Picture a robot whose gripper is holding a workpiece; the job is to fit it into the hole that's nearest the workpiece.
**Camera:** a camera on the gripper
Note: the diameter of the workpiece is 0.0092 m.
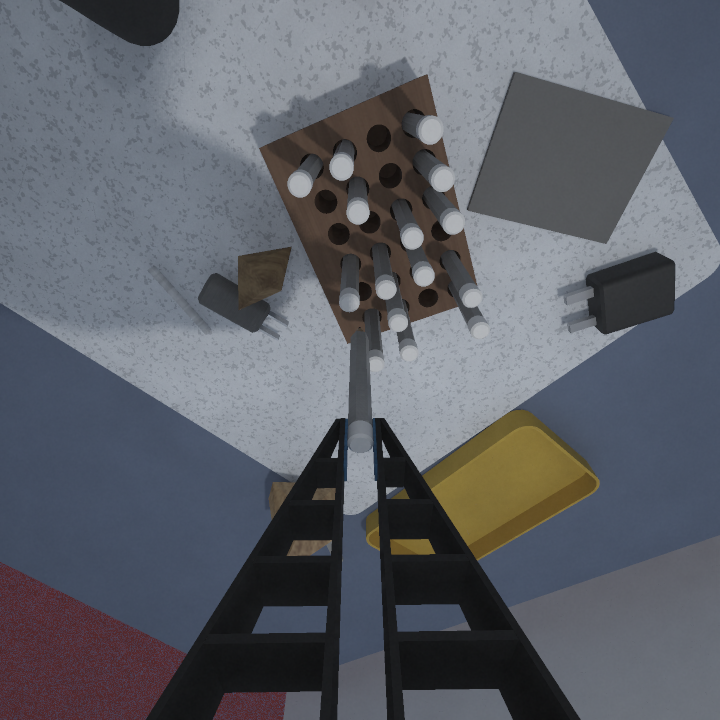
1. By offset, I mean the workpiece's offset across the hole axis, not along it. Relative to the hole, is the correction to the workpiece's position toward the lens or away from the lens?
Toward the lens
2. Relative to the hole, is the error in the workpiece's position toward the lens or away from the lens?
Away from the lens
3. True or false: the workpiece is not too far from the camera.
False
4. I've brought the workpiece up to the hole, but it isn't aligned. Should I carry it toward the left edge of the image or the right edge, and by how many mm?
The right edge, 1.5 mm
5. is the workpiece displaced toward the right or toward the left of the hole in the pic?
toward the left
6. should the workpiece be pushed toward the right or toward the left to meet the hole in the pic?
toward the right
